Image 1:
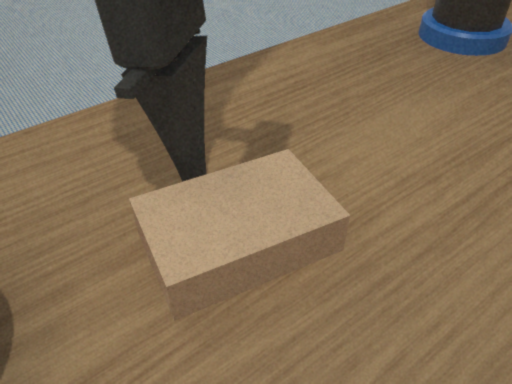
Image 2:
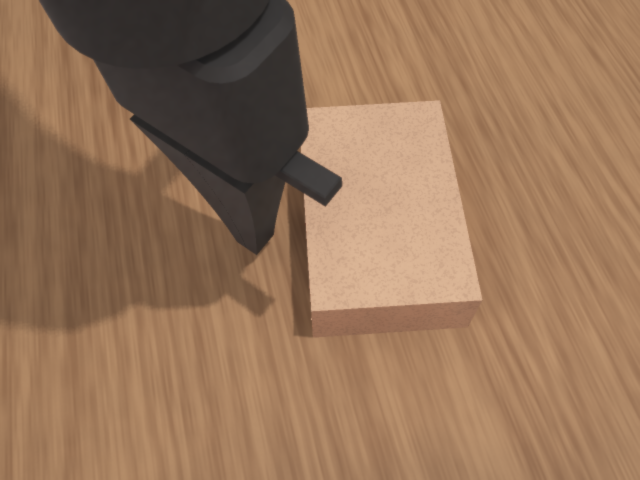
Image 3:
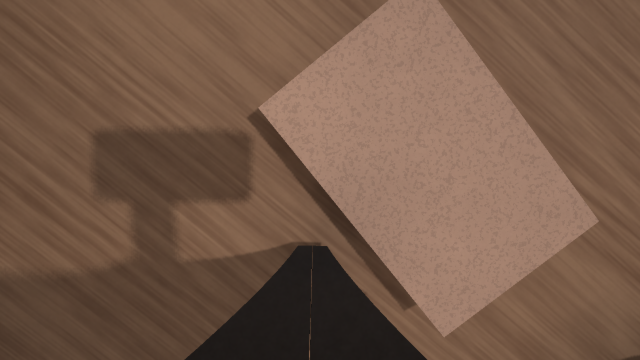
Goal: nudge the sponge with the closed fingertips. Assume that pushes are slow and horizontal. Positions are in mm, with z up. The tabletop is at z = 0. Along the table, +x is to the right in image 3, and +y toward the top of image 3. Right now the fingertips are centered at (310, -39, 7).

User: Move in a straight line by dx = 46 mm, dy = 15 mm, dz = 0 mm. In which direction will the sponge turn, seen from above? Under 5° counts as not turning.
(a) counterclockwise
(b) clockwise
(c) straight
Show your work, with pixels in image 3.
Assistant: The push goes from (312, 258) to (426, 222).
In image 3, it goes mostly right.
The center of mass is at (420, 163). Projected to the push's height, it's at (414, 161).
The push's line passes below the center of mass.
Pushing right, below the center of mass, turns it counterclockwise.
Answer: a
